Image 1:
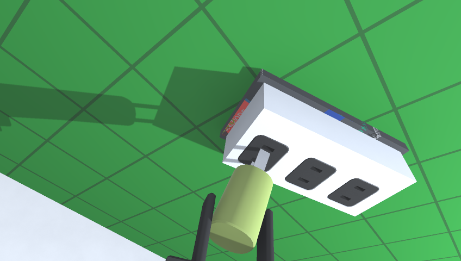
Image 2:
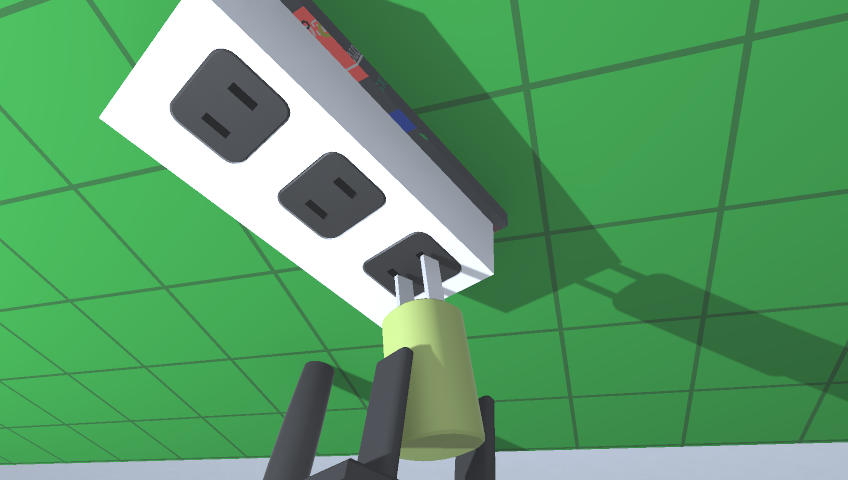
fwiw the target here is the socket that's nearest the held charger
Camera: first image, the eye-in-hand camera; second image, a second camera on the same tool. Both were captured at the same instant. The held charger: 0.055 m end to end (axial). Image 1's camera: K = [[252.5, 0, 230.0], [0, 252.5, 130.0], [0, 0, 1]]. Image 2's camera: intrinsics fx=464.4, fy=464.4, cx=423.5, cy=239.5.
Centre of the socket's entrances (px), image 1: (262, 154)
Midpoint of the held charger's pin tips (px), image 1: (260, 157)
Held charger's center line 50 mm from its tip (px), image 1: (233, 229)
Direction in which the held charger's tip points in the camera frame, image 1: [0.34, -0.57, 0.75]
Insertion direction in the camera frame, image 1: [0.10, -0.66, 0.74]
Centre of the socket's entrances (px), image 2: (411, 268)
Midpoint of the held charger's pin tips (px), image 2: (415, 268)
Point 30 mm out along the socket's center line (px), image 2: (398, 345)
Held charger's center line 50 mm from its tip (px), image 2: (435, 428)
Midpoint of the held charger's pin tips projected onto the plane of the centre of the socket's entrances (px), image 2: (416, 265)
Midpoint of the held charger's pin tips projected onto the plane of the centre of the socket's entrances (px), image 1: (260, 156)
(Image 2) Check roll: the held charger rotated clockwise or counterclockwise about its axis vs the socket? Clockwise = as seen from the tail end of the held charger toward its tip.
Counterclockwise
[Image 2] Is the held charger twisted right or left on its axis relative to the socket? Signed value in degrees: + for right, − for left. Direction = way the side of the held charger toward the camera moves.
-7
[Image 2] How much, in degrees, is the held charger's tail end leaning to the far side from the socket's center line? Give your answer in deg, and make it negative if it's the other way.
8
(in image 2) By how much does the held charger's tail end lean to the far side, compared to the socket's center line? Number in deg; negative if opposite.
8
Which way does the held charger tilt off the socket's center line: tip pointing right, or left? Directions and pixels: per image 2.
Left
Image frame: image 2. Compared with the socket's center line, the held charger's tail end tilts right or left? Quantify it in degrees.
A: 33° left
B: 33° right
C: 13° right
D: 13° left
C
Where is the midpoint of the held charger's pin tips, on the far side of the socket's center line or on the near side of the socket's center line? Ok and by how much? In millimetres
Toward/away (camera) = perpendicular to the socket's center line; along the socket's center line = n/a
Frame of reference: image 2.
Near side, 1.5 mm
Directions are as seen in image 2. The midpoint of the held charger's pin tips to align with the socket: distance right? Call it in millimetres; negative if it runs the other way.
-1.4
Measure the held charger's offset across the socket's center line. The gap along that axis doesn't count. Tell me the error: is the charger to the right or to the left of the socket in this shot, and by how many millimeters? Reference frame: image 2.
To the right, 1.4 millimeters
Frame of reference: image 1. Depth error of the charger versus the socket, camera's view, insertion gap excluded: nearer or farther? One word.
farther
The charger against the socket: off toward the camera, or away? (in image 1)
away
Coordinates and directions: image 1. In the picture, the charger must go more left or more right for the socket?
More right
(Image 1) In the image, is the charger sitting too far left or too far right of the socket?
Left
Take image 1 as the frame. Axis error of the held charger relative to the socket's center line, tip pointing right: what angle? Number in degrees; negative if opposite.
14
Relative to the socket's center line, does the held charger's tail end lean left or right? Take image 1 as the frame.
Left
